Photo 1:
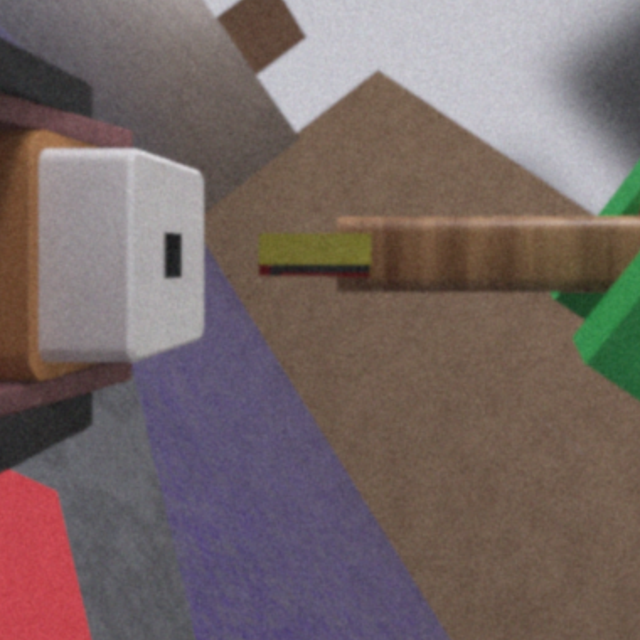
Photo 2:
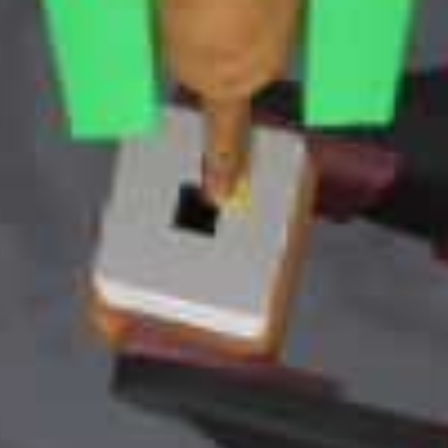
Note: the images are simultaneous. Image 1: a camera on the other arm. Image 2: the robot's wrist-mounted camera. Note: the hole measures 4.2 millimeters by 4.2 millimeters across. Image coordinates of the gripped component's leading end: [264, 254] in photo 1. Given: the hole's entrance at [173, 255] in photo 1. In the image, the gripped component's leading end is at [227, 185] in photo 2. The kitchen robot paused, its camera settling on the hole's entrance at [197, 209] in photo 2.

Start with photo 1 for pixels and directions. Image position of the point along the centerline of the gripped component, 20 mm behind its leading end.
[491, 254]
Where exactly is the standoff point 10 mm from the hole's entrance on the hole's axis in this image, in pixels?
[280, 255]
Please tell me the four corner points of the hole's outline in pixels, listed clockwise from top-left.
[164, 232], [181, 233], [181, 277], [164, 278]
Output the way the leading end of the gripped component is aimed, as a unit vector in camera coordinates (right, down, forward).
[-1.00, 0.00, 0.04]
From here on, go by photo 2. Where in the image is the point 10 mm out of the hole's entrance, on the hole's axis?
[194, 174]
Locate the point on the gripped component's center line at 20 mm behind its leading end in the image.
[227, 96]
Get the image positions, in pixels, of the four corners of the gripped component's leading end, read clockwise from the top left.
[212, 159], [252, 168], [242, 212], [202, 202]
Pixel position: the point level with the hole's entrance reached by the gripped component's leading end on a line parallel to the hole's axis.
[228, 218]
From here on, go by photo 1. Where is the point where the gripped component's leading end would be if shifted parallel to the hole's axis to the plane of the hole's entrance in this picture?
[160, 254]
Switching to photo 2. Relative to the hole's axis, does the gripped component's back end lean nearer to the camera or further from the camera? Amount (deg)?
0°
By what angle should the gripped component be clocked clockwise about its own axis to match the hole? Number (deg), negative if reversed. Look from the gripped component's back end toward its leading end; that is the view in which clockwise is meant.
1
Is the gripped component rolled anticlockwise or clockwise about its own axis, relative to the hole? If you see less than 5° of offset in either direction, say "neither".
neither
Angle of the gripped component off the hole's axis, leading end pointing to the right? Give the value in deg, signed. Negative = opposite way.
-1
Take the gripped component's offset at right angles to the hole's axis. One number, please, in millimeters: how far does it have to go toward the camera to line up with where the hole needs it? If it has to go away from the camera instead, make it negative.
-1.0 mm
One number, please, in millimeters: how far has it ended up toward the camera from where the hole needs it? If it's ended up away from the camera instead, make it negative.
+1.0 mm
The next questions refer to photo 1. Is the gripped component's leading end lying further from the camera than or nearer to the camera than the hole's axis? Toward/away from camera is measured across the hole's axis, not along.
Nearer
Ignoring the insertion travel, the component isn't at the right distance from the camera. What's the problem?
It's too close to the camera.
